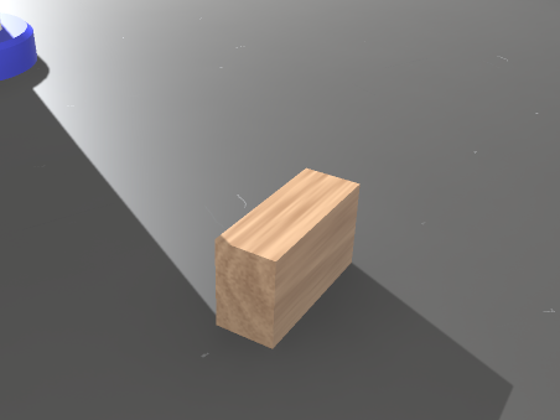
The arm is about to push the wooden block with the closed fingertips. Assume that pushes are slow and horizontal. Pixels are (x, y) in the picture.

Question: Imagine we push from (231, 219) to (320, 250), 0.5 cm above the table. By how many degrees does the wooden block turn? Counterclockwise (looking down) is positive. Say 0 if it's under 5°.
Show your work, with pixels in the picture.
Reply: In the picture, it goes mostly right.
The center of mass is at (290, 252). Projected to the push's height, it's at (289, 278).
The push's line passes above the center of mass.
Pushing right, above the center of mass, turns it clockwise.
Answer: -39
